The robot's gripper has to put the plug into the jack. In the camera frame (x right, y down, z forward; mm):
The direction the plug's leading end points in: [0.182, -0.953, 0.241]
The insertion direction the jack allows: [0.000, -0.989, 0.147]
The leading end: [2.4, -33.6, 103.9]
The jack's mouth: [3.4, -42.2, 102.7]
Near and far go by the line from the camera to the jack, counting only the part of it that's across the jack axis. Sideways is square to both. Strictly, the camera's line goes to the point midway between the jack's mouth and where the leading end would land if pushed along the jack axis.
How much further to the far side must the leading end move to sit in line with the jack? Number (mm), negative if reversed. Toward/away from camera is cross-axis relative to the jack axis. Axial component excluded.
-2.4
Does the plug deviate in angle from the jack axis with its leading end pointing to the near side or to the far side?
far side
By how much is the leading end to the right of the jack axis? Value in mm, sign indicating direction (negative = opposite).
-1.2
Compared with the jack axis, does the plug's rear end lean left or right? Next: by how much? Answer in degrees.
10 deg left
